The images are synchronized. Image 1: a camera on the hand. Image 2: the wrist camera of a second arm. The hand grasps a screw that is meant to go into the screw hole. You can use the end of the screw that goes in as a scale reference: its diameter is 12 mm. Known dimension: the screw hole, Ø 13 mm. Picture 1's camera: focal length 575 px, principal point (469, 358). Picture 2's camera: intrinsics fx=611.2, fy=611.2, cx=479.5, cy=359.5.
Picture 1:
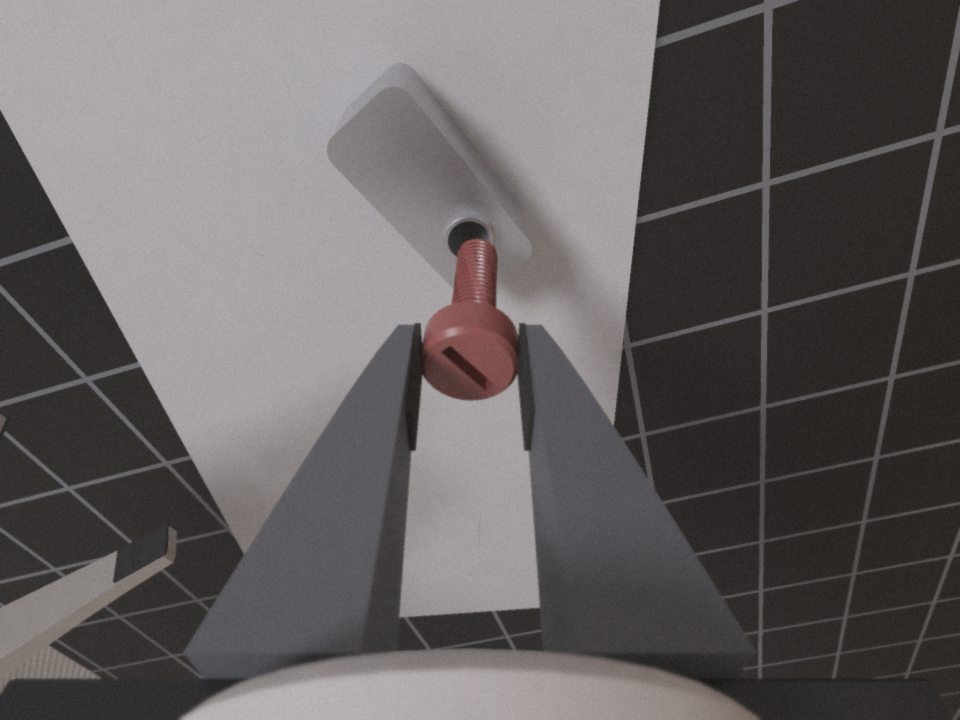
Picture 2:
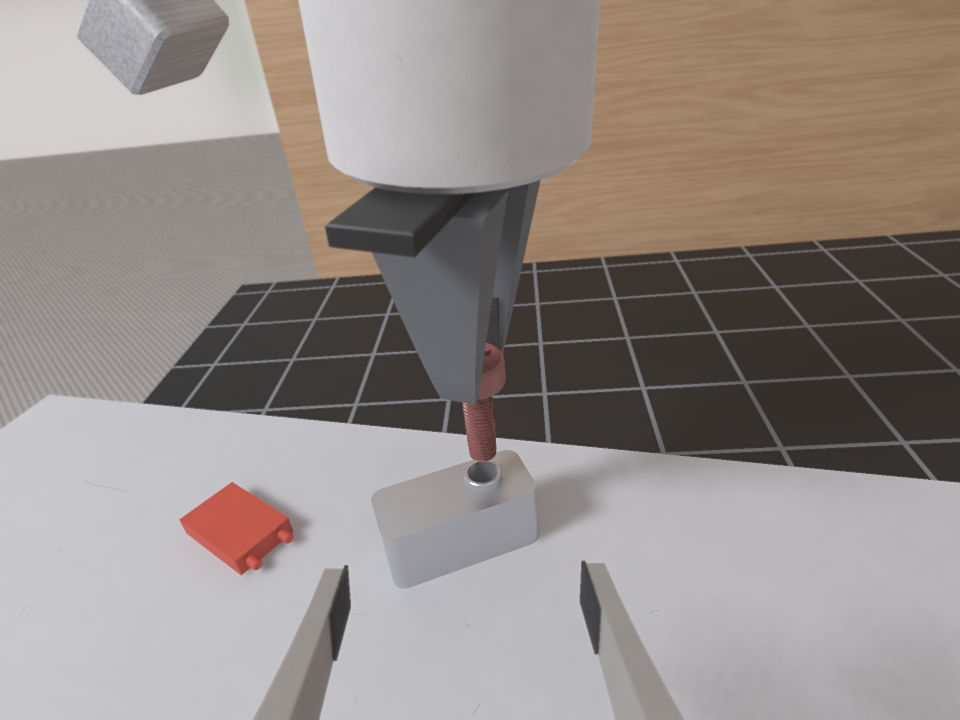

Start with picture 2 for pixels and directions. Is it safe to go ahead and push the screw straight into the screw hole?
No. Tilt the screw's rear end 6 deg away from the viewer, pivoting on its tip. Move the screw 1.2 mm to the left and 2.0 mm toward the viewer. Then guide it straight in.
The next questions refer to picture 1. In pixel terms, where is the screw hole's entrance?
(469, 241)
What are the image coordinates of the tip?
(477, 255)
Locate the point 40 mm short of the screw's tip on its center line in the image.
(470, 342)
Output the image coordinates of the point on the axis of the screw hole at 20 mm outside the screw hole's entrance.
(471, 273)
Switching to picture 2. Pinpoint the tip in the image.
(482, 452)
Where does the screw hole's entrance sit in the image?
(482, 471)
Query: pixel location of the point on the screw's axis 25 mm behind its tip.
(478, 407)
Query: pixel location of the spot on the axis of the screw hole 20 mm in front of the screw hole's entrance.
(477, 434)
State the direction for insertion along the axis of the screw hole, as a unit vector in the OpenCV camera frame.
[0.10, 0.84, 0.54]
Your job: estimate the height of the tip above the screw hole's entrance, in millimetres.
8.9 mm
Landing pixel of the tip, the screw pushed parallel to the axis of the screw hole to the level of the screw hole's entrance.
(485, 468)
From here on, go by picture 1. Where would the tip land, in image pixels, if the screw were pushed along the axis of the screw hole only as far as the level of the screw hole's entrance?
(476, 241)
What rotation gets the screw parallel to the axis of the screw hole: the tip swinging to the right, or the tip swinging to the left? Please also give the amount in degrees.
Left, 5 deg
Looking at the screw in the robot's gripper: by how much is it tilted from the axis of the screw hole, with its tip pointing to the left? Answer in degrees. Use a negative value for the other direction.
-5
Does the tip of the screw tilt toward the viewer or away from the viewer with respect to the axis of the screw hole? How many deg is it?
Toward, 3 deg
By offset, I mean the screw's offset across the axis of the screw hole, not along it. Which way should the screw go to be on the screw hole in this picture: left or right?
left
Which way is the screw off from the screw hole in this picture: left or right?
right
